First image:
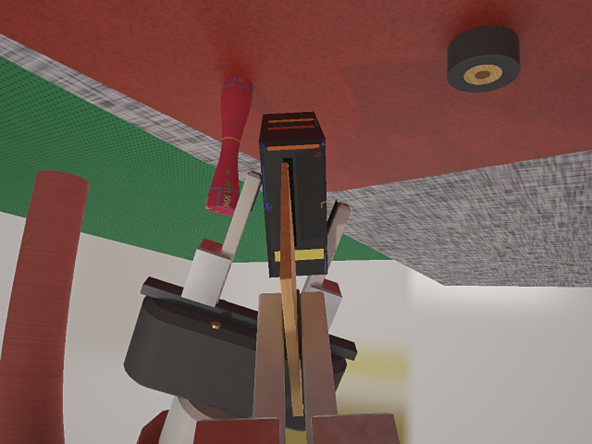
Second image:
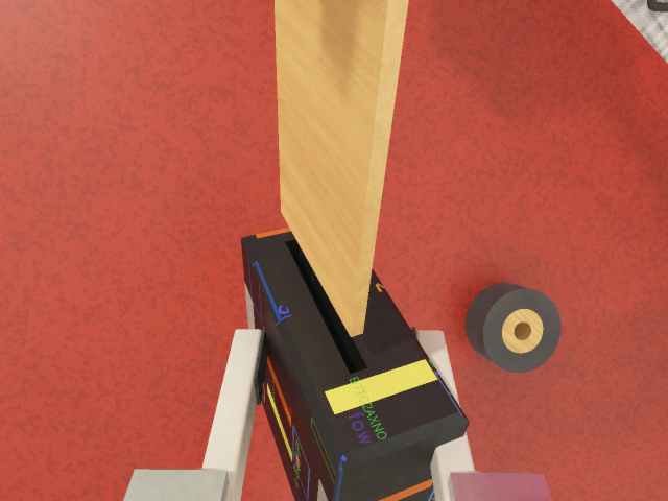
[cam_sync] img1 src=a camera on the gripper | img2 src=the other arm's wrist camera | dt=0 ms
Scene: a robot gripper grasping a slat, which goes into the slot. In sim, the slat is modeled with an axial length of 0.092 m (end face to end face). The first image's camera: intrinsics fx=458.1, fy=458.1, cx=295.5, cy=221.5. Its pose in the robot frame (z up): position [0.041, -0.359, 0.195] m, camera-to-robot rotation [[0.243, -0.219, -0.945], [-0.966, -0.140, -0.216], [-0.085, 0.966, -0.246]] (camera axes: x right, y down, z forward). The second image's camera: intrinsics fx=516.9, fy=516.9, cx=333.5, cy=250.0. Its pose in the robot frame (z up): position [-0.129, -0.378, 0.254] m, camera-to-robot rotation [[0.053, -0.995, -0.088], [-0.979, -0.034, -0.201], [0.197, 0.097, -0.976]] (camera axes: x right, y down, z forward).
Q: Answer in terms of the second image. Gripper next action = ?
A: Move the slat 1.4 mm right and 0.7 mm towards the camera. Then guide it straight in.
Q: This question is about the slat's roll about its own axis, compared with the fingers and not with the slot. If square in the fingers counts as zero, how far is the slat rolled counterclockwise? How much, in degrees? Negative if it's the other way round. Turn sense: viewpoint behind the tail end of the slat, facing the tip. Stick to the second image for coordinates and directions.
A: 3
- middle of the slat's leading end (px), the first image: [288, 209]
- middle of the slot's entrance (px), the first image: [290, 203]
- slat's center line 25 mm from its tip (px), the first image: [289, 234]
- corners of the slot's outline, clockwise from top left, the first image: [283, 157], [292, 157], [296, 246], [288, 246]
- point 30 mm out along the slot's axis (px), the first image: [292, 232]
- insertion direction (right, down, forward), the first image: [-0.04, -0.40, 0.92]
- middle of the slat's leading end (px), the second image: [317, 266]
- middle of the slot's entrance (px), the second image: [321, 297]
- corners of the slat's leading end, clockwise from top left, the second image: [280, 212], [291, 210], [362, 333], [350, 337]
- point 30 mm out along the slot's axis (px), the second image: [328, 194]
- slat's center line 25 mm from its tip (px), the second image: [320, 172]
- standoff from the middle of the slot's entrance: 9.5 mm
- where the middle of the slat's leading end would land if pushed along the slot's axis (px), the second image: [315, 295]
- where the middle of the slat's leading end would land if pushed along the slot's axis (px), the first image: [287, 201]
